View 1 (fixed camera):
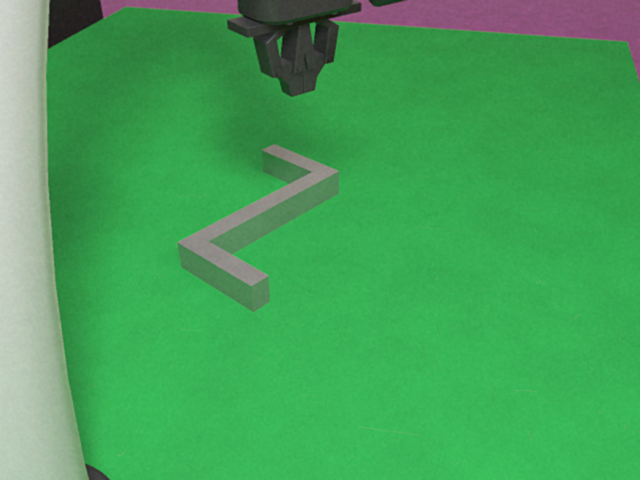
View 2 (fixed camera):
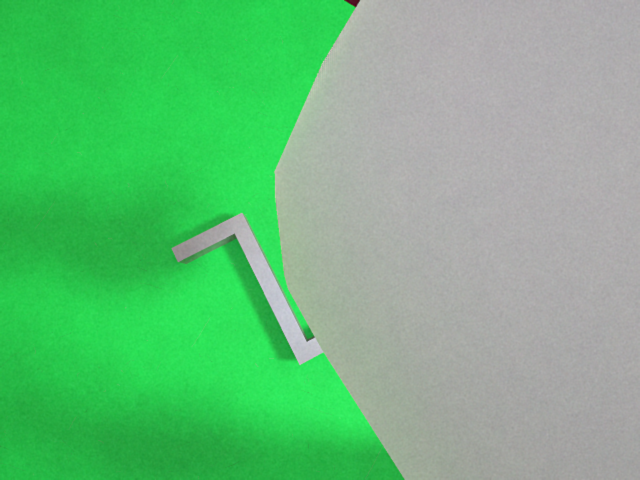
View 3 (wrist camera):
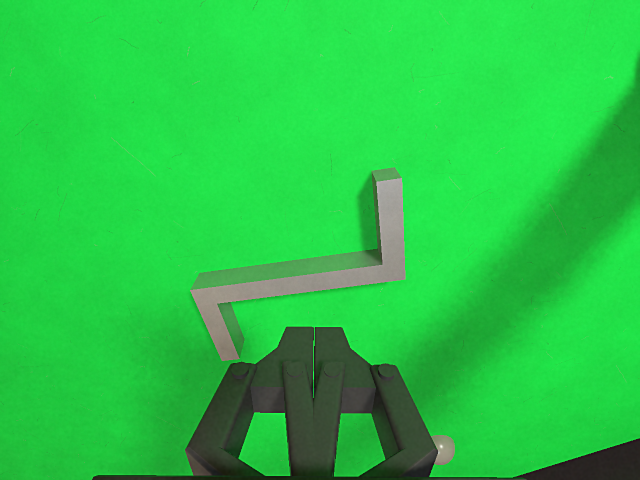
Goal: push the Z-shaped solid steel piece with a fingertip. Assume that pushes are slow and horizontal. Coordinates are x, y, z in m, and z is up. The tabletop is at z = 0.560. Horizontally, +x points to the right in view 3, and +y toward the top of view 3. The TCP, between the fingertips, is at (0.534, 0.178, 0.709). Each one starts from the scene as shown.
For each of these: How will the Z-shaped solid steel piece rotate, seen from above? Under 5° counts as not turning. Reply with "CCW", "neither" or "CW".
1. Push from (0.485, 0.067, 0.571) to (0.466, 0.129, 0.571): CW
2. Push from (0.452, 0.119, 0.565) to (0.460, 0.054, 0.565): CCW
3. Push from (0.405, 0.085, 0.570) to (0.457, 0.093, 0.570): neither
